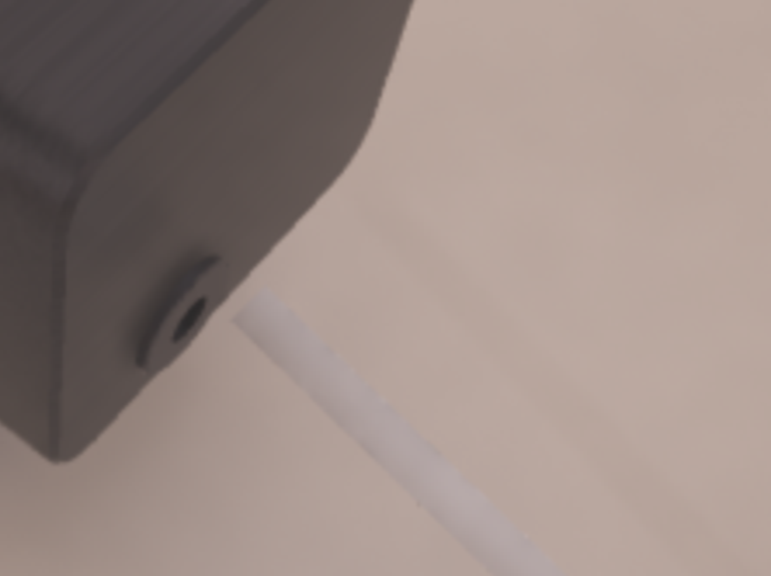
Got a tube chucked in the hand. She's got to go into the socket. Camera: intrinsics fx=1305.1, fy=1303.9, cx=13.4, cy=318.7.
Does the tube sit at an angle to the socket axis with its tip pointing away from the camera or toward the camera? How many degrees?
Toward, 10 deg
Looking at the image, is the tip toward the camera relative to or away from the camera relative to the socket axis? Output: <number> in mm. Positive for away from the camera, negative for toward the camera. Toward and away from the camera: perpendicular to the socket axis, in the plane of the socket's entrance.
-11
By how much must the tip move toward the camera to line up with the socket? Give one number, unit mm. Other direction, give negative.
-11
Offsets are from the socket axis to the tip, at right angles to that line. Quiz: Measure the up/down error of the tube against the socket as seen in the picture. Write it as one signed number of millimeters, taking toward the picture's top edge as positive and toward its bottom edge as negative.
+7 mm
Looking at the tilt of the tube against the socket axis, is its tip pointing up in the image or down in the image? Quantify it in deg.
Up, 10 deg
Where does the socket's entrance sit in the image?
[189, 319]
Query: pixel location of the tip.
[248, 303]
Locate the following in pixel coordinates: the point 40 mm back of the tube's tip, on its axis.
[469, 517]
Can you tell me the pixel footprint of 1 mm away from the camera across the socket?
1.7
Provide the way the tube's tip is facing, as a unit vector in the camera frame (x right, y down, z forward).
[-0.69, -0.70, 0.17]
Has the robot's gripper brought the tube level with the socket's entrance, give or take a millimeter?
No
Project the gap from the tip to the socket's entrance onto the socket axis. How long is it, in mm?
8 mm
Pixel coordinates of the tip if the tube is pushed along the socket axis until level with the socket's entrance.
[200, 270]
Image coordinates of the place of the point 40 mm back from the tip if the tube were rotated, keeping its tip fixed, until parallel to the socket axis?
[509, 480]
